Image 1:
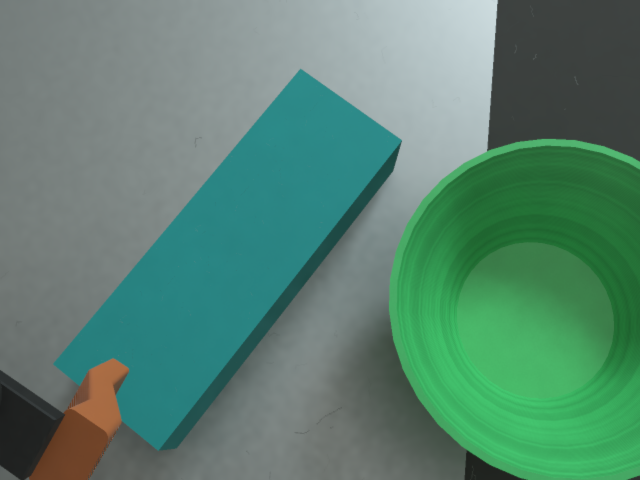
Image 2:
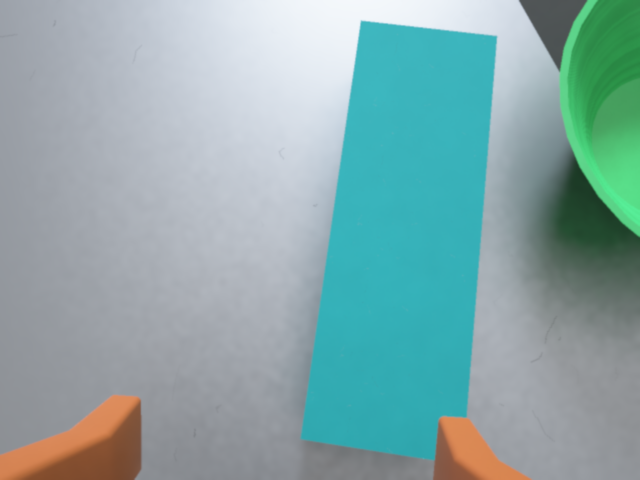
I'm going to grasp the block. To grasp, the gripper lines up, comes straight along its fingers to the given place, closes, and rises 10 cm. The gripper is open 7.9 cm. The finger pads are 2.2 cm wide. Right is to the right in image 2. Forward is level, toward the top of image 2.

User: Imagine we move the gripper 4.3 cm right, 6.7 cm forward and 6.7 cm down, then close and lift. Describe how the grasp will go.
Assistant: It's held firmly, and lifts cleanly.

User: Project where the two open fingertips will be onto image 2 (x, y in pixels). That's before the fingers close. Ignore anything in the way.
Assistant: (311, 240) and (495, 250)

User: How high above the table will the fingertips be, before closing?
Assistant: 4.2 cm
